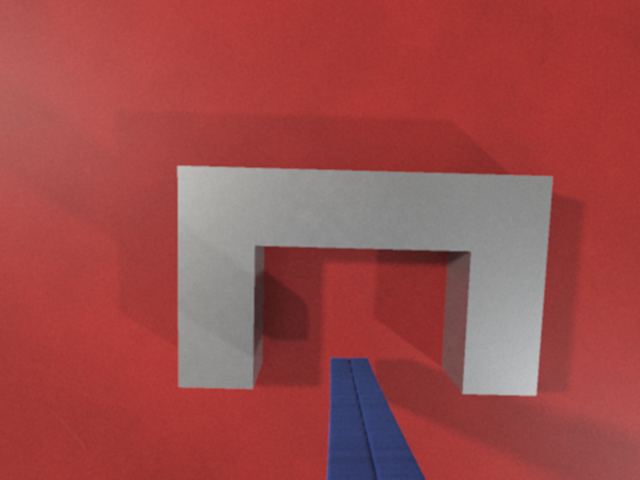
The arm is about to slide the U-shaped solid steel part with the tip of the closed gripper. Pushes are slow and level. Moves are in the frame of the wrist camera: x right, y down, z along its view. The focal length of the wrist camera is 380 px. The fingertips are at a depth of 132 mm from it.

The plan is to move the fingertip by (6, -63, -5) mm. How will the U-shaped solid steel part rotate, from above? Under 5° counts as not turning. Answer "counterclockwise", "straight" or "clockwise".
straight

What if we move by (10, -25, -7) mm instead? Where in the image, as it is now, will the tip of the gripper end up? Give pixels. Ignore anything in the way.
(381, 308)

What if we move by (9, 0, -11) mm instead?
(379, 388)

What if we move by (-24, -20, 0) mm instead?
(280, 319)

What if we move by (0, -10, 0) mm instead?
(348, 349)

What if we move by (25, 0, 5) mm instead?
(417, 371)
